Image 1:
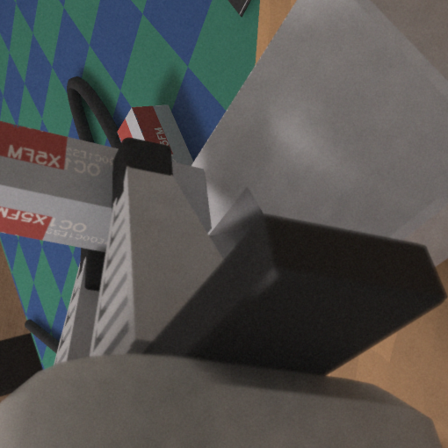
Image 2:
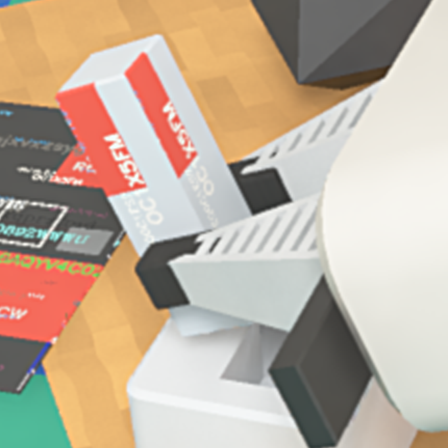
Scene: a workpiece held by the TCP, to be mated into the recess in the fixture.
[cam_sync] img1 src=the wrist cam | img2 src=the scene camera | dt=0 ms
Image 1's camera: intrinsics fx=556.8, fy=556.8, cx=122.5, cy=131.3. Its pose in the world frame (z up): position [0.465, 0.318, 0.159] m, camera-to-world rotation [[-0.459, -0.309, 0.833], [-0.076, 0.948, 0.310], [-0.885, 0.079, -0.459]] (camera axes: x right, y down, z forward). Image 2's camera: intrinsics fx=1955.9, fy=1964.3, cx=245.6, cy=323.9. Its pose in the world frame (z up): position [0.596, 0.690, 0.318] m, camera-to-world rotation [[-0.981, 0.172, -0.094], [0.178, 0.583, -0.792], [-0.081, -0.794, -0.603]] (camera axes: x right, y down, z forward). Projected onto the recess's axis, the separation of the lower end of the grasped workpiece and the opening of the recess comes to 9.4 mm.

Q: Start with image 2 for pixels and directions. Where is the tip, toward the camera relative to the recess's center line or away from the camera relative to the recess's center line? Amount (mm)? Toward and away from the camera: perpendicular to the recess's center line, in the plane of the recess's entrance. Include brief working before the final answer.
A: Image 2: tip at x=234, y=308, recess at x=289, y=354
Image 1: tip at x=194, y=218, recess at x=248, y=252
Let g be the gap along the axis, d the offset away from image 2's camera, and s the offset to the right in image 2
s ≈ -10.3 mm
In image 2 it looks 10.0 mm out along the axis: 0.79 g + 0.62 d + 0.01 s = 10.0
In image 1 it looks 10.1 mm out along the axis: 0.79 g - 0.43 d - 0.44 s = 10.1
Solving: g = 9.4 mm, d = 4.3 mm
Answer: away, 4.3 mm

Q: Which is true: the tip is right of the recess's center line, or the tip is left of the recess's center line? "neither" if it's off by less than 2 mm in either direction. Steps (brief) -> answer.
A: Tip at x=234, y=308, recess at x=289, y=354
Gap along the axis ≈ 9.4 mm
Pushed straight in, it lands at x=237, y=345
Its miss has a component of 50.9 px left
Scale that way ≈ 4.94 px/mm
Offset = 50.9 / 4.94 = 10.3 mm
Answer: left

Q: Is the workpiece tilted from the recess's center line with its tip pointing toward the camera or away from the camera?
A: toward

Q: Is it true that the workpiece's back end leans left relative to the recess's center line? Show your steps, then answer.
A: Tip at x=234, y=308
50 mm back along its center line: x=122, y=93
If it were straight, that would be at x=211, y=91
The difference has a component of 90.0 px left
At about 5.34 px/mm, that's 90.0 / 5.34 = 16.9 mm
Its back end leans asin(16.9 / 50) = 20° that way, so its tip points right
Answer: yes
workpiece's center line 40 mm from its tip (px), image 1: x=27, y=182
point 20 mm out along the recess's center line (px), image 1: x=175, y=268
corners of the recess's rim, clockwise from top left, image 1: x=247, y=186, x=297, y=272, x=249, y=316, x=207, y=236
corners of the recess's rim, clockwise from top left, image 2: x=258, y=313, x=359, y=330, x=323, y=397, x=219, y=378
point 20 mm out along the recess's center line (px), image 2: x=283, y=273
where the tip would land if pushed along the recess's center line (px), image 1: x=225, y=212
